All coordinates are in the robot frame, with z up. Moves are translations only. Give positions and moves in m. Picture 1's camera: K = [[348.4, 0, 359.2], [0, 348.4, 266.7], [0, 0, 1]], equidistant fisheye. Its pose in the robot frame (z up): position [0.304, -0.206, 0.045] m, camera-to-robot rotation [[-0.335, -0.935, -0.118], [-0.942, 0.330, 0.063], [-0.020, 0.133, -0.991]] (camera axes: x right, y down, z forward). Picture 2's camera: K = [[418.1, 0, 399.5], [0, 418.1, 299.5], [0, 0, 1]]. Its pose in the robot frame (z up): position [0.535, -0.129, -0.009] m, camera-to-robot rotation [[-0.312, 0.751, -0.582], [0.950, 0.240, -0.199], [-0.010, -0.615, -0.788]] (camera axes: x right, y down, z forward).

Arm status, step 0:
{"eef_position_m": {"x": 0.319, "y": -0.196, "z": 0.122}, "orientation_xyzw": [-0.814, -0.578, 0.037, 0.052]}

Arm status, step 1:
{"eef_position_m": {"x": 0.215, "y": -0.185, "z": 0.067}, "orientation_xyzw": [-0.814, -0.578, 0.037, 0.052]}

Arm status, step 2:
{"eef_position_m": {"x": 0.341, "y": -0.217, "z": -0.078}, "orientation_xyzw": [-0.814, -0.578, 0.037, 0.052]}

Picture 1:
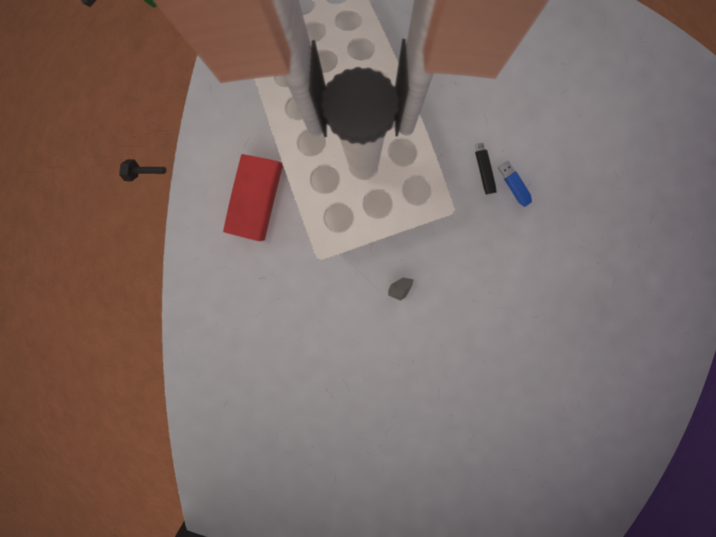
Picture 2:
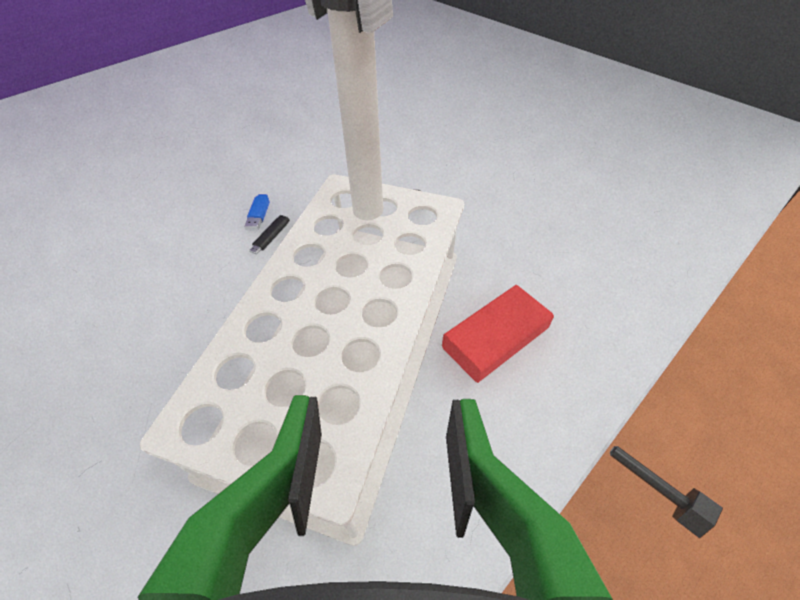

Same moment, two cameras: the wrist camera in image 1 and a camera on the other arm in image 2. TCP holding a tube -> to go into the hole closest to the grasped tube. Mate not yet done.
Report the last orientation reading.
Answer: [-0.814, -0.578, 0.037, 0.052]
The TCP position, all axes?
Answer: {"x": 0.341, "y": -0.217, "z": -0.078}
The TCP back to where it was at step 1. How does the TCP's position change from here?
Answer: {"x": -0.126, "y": 0.032, "z": 0.145}
